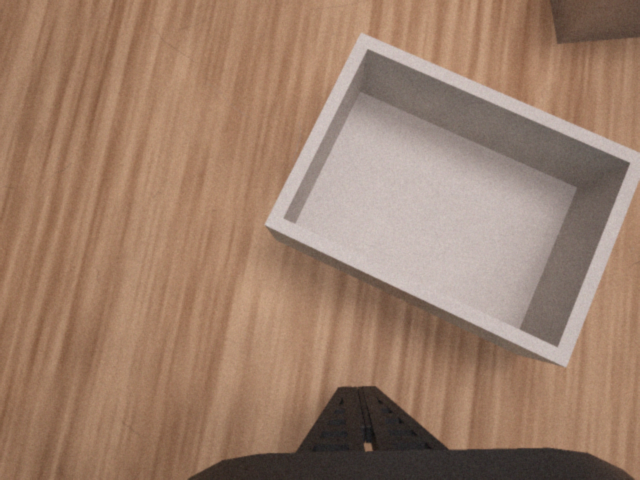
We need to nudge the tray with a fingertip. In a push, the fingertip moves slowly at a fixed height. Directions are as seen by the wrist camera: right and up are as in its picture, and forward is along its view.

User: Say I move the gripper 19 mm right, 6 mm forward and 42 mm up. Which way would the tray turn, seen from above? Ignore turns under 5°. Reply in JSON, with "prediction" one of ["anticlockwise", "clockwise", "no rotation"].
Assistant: {"prediction": "no rotation"}

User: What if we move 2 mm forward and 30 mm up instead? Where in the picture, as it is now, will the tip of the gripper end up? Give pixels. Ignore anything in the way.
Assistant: (356, 299)
